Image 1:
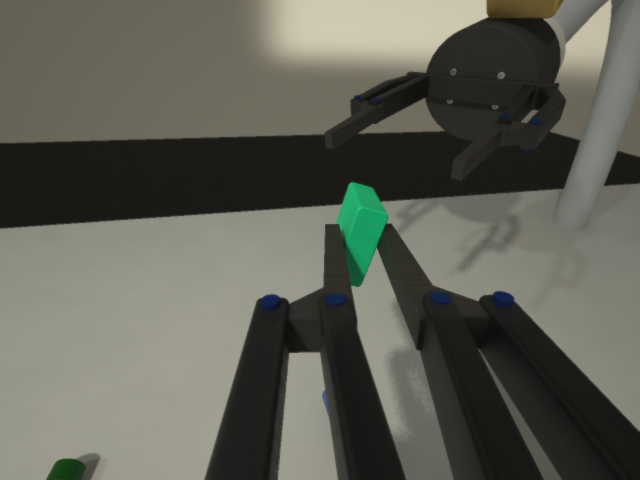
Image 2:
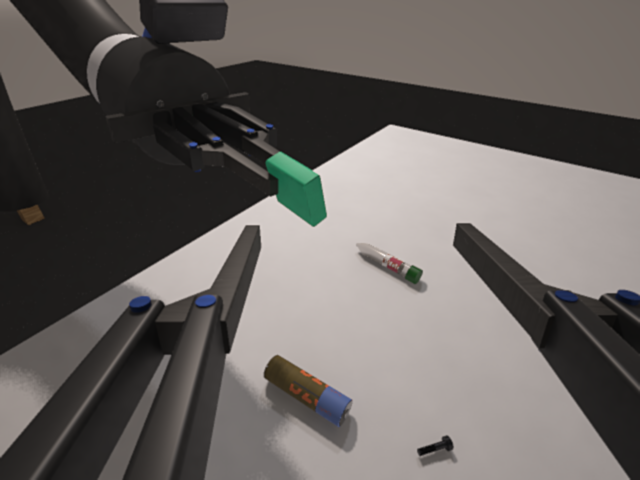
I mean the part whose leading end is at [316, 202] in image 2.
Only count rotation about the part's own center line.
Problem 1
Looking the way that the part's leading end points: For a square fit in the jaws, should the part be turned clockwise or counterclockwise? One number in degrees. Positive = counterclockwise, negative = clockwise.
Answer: 17

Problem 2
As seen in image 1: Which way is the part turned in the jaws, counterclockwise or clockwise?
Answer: Clockwise

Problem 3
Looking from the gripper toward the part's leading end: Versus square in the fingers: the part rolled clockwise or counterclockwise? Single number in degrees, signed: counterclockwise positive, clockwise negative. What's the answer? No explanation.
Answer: -17
